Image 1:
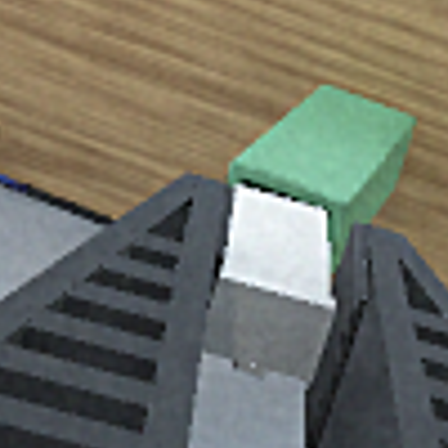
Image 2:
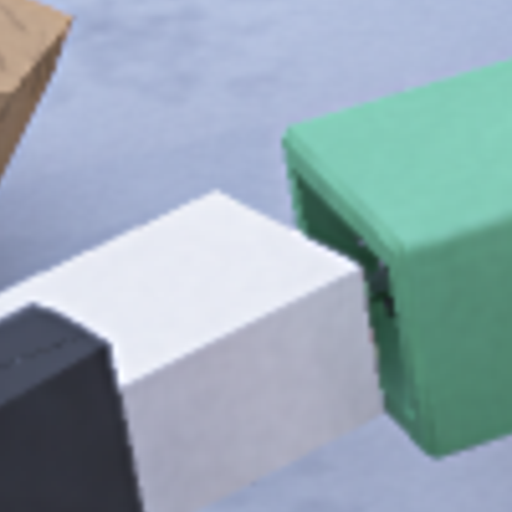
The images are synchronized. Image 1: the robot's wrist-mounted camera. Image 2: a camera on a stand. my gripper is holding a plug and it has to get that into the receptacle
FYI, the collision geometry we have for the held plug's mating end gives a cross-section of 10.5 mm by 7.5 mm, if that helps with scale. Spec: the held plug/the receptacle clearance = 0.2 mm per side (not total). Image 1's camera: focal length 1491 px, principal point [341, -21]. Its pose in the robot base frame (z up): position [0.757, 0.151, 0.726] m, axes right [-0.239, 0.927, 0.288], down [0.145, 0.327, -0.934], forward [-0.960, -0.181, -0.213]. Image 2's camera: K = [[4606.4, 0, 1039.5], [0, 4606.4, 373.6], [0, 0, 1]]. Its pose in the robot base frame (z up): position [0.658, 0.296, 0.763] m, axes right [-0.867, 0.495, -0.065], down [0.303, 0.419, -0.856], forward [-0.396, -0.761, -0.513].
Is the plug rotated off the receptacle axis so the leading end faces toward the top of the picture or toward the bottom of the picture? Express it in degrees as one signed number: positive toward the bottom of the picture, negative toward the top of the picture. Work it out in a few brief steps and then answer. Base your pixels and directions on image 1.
Leading end at [272, 227]
20 mm back along its center line: [265, 308]
If it were straight, that would be at [214, 289]
The difference has a component of 16.4 px toward the bottom of the picture
At about 9.8 px/mm, that's 16.4 / 9.8 = 1.7 mm
Its rear end leans asin(1.7 / 20) = 5° that way, so its leading end points toward the top of the picture
=> -5

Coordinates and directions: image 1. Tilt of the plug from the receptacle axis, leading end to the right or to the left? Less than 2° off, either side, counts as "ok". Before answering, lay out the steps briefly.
Leading end at [272, 227]
20 mm back along its center line: [265, 308]
If it were straight, that would be at [214, 289]
The difference has a component of 48.4 px to the right
At about 9.82 px/mm, that's 48.4 / 9.82 = 4.9 mm
Its rear end leans asin(4.9 / 20) = 14° that way, so its leading end points to the left
=> left
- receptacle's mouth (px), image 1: [276, 225]
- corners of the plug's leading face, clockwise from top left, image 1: [236, 183], [328, 210], [308, 270], [217, 244]
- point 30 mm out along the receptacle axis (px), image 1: [185, 323]
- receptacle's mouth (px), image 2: [353, 293]
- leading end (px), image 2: [304, 299]
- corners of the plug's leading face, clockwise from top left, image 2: [221, 188], [365, 264], [389, 410], [247, 332]
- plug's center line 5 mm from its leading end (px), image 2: [213, 344]
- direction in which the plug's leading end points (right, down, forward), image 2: [0.71, -0.41, 0.58]
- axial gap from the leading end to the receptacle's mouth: 2.3 mm
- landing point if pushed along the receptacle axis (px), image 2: [352, 283]
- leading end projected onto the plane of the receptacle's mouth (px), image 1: [278, 221]
